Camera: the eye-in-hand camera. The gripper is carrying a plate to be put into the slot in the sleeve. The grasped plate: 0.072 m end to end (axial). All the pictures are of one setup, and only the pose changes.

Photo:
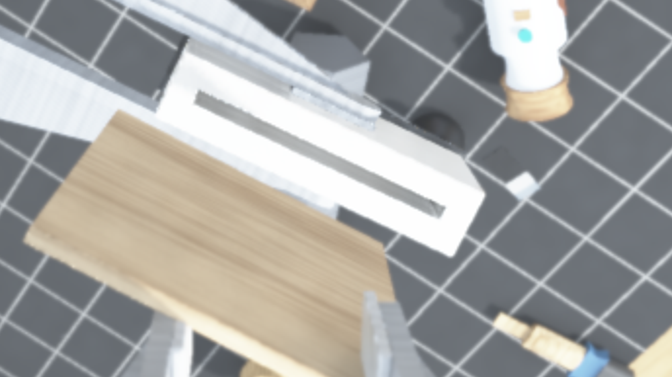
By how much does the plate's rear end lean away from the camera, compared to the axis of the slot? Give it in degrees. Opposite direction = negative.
-1

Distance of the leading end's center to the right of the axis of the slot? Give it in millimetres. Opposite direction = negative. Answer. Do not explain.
-14.6

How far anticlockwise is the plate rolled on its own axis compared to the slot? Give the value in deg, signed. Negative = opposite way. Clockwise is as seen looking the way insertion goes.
-2
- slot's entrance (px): (319, 155)
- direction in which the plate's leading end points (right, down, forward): [0.06, -0.13, 0.99]
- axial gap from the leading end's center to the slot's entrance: 21.0 mm

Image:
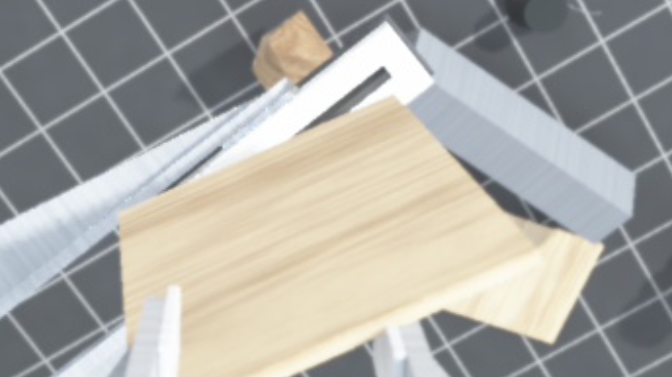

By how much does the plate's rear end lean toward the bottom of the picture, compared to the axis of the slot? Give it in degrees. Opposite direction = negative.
+11

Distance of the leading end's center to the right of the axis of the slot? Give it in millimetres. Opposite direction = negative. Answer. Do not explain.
-2.1

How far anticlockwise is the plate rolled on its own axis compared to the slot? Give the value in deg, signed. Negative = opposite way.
-16
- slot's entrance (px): (280, 155)
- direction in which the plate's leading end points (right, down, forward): [-0.12, -0.21, 0.97]

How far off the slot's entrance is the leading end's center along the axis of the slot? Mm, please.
Can't tell exactly when looking along the axis: roughly 10 to 35 mm. A side view would settle it.

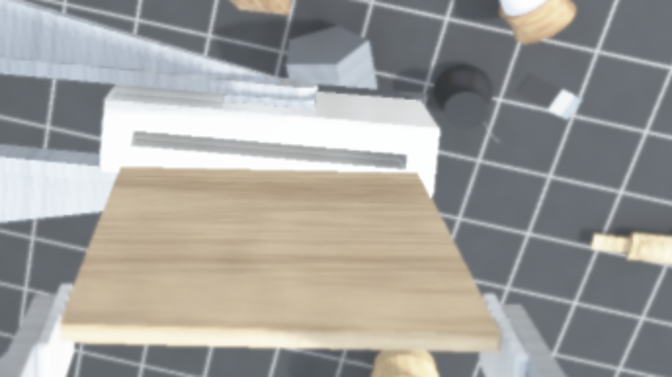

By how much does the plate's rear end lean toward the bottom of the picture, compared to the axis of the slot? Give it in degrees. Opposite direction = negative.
+2

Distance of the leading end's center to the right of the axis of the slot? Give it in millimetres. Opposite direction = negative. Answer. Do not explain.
+0.2

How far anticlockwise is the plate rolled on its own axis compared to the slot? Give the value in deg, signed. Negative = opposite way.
+3
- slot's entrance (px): (268, 150)
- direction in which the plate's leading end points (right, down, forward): [0.01, -0.15, 0.99]

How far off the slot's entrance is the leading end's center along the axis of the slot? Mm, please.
Can't tell exactly when looking along the axis: roughly 3 to 28 mm. A side view would settle it.

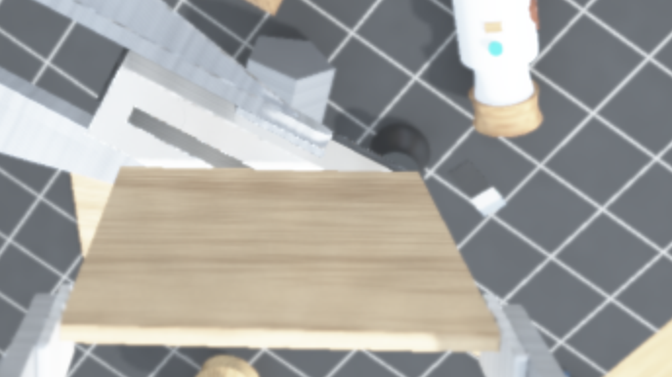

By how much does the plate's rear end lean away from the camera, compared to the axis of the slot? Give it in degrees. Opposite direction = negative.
0

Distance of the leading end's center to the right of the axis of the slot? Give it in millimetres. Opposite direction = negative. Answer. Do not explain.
+1.2

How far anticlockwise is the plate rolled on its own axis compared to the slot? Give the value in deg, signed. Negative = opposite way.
+27
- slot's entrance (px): (263, 182)
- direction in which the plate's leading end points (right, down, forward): [0.01, -0.15, 0.99]
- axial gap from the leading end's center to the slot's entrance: 2.8 mm

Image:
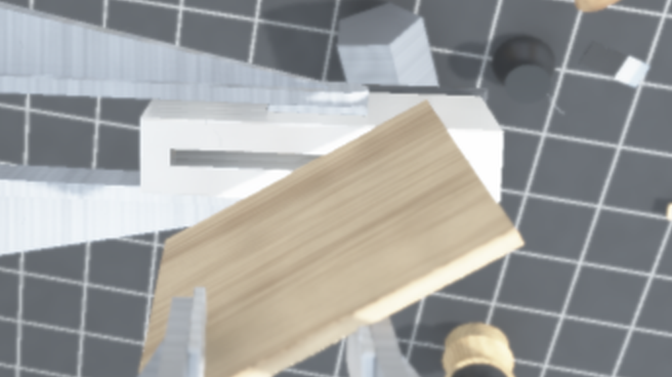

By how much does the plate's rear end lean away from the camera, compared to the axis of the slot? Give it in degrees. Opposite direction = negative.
0

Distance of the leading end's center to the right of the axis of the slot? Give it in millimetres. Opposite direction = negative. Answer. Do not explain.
-3.9

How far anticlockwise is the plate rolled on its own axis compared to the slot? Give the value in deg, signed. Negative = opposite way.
+31
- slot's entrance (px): (318, 163)
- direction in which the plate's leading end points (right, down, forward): [0.01, -0.15, 0.99]
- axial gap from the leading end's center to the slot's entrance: 3.4 mm

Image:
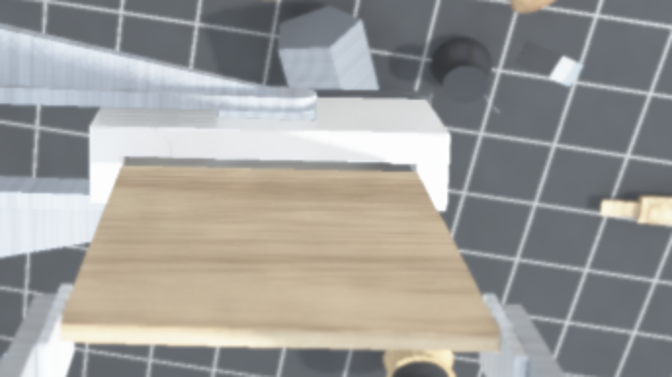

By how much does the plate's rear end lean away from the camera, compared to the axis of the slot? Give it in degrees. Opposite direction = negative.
0

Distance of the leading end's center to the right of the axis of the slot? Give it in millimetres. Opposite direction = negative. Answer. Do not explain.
0.0

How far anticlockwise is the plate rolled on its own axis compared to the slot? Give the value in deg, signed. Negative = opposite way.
0
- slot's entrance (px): (268, 168)
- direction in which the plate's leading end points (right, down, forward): [0.01, -0.15, 0.99]
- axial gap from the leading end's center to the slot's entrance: 4.0 mm
